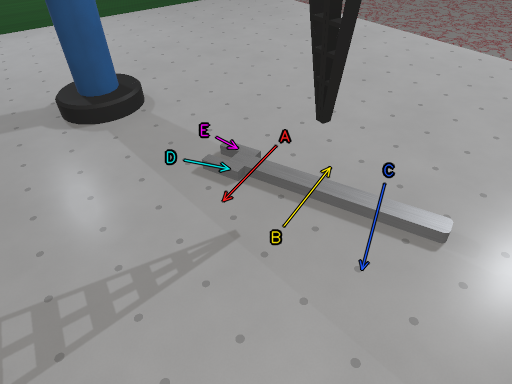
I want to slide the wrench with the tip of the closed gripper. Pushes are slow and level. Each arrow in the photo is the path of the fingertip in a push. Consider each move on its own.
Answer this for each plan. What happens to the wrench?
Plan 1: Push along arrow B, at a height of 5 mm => It slides, and turns counterclockwise by about 25° (seen from above).
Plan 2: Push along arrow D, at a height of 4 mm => It slides along with almost no turn.
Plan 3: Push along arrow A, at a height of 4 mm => It slides, and turns counterclockwise by about 30° (seen from above).
